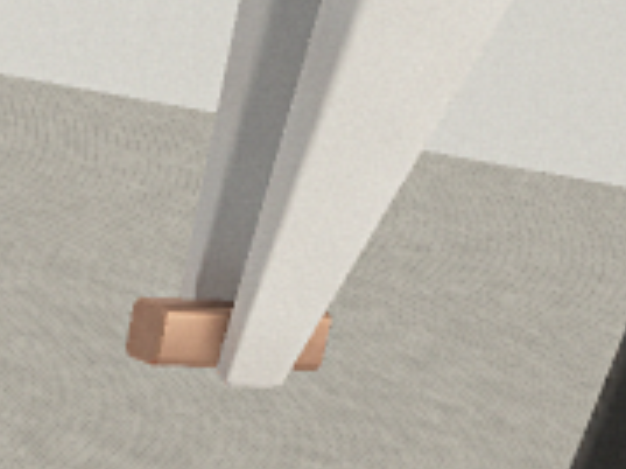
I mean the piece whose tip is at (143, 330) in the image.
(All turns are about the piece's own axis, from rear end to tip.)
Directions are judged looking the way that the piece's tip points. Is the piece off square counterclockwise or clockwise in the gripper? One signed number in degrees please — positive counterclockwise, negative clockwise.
-14
